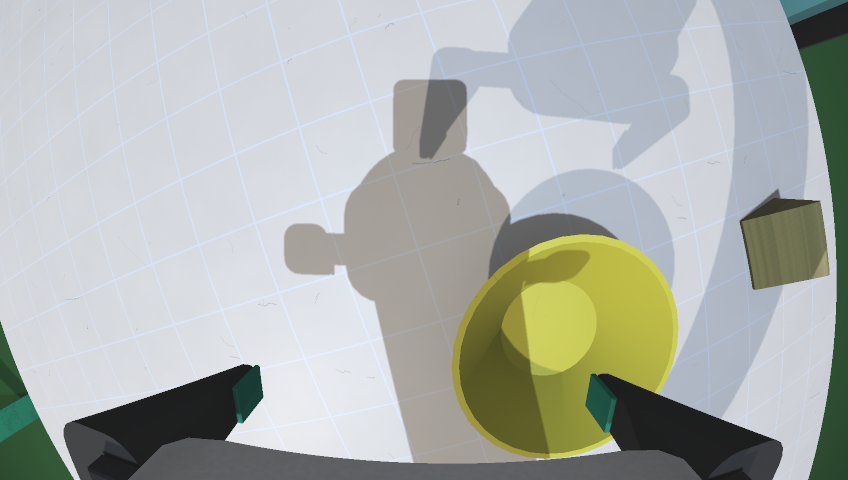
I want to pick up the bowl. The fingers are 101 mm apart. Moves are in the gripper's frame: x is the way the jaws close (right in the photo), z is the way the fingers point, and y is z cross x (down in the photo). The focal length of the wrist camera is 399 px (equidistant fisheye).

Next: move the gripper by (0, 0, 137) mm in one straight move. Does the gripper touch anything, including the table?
Yes.

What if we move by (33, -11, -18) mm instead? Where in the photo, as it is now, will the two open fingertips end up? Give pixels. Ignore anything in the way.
(353, 384) and (710, 369)

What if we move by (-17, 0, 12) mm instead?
(231, 360) and (525, 375)

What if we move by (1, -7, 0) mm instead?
(263, 362) and (594, 369)

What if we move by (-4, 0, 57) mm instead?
(303, 323) and (532, 330)
